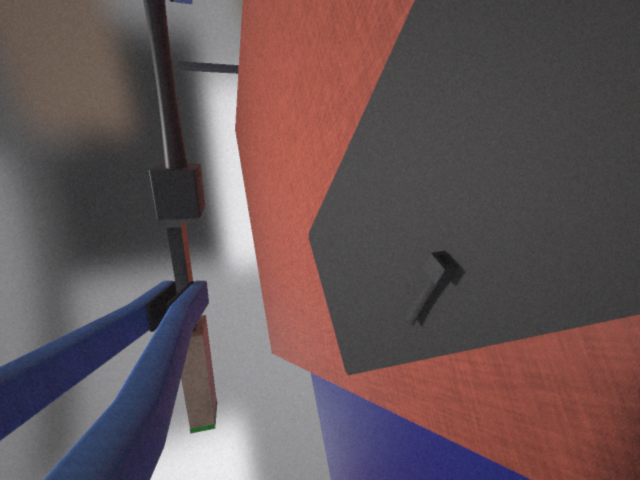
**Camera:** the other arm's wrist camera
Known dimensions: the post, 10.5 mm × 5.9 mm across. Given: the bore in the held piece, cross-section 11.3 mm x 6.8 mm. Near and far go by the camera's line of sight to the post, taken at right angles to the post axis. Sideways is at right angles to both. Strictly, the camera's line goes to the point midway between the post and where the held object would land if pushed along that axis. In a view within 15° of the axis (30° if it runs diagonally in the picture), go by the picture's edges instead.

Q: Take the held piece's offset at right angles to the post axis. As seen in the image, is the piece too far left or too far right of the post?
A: Too far right
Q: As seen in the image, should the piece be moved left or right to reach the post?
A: Left
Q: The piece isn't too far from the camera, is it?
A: No, it isn't.
